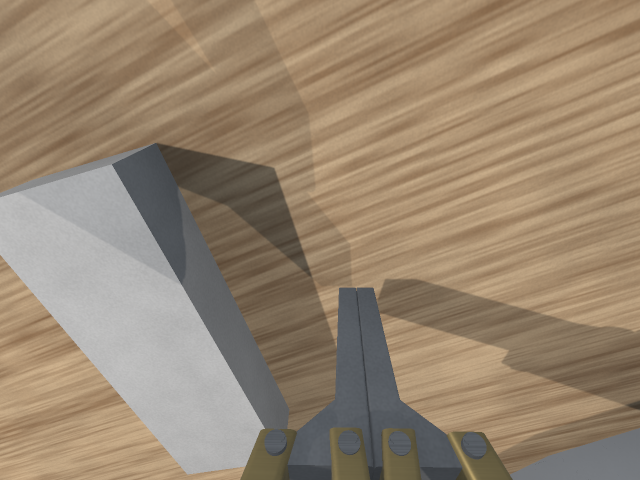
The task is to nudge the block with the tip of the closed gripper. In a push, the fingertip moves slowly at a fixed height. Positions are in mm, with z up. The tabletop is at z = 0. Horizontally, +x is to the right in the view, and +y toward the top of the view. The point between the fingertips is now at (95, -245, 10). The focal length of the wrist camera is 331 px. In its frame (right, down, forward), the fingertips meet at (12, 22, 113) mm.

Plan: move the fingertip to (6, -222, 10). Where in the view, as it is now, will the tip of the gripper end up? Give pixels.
(72, 241)

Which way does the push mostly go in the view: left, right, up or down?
left

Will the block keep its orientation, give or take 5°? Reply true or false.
false
